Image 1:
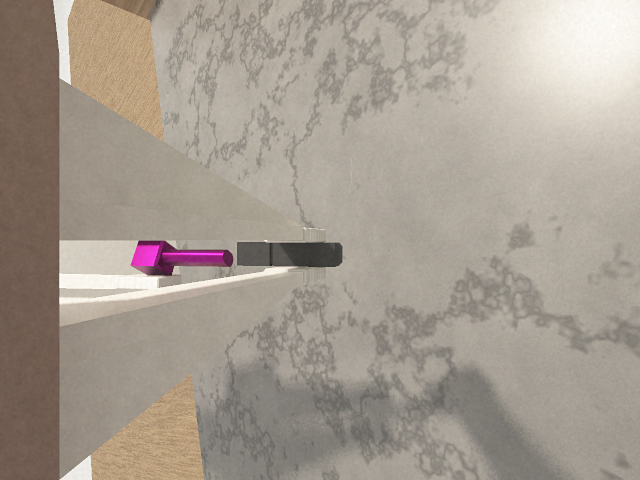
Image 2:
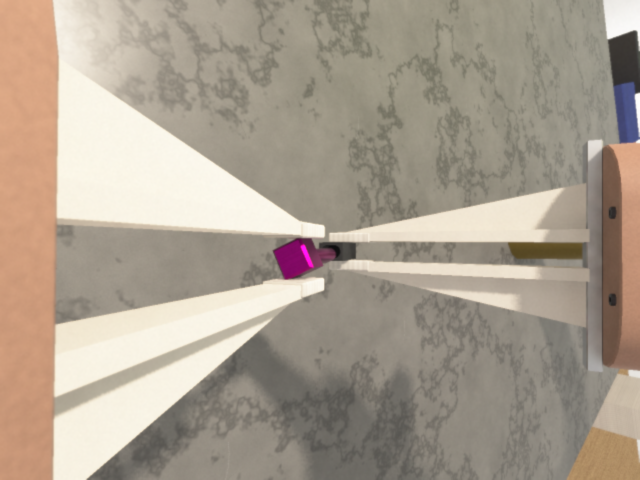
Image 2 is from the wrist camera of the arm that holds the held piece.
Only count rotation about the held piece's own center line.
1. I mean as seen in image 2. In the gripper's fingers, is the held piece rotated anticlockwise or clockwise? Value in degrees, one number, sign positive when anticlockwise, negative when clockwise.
+25
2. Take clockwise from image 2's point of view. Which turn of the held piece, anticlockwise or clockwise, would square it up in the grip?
Clockwise
